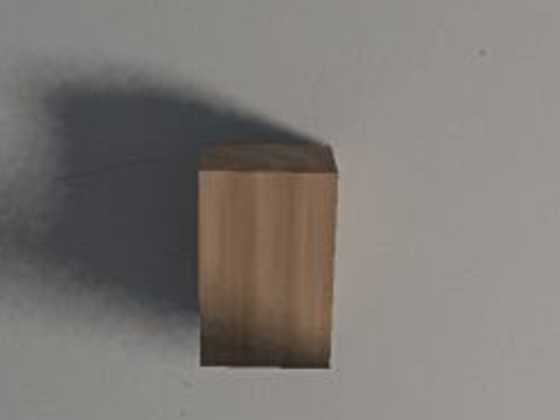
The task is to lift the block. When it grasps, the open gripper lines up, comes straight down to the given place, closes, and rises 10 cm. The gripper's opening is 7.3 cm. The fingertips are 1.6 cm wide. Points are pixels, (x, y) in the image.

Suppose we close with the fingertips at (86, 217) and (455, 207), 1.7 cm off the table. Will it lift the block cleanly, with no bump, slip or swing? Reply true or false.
true
